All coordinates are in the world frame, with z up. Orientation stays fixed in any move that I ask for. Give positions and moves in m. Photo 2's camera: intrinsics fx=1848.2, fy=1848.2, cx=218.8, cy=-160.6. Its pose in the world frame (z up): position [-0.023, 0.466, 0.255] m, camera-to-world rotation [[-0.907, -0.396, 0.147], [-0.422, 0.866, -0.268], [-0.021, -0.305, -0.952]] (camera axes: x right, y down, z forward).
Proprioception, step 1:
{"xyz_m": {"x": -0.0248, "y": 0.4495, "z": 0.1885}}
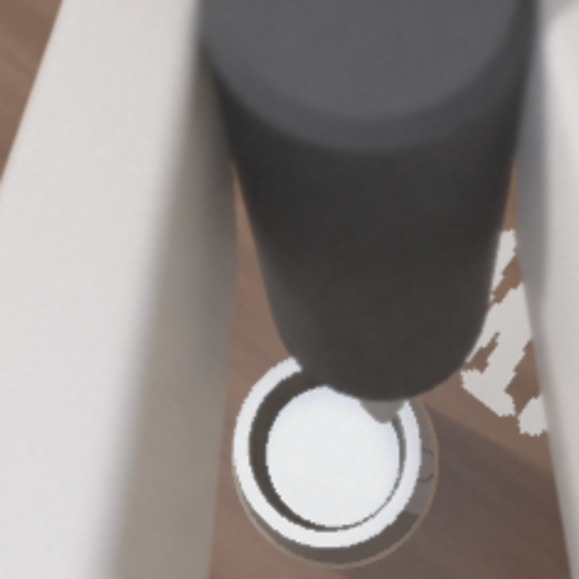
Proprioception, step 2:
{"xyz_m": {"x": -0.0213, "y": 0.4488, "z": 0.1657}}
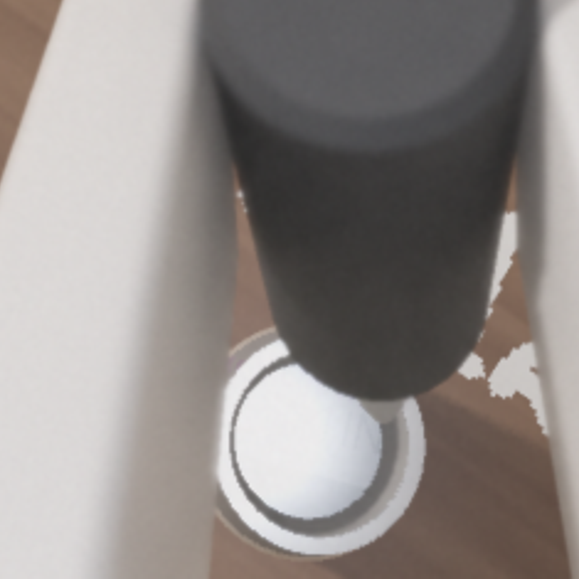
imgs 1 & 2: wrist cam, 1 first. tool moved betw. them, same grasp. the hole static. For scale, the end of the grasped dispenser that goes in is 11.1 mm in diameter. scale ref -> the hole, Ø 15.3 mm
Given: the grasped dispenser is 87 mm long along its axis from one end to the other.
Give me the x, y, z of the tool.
{"x": -0.0213, "y": 0.4488, "z": 0.1657}
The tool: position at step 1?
{"x": -0.0248, "y": 0.4495, "z": 0.1885}
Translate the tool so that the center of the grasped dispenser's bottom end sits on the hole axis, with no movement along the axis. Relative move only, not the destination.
{"x": 0.0035, "y": 0.0044, "z": 0.0000}
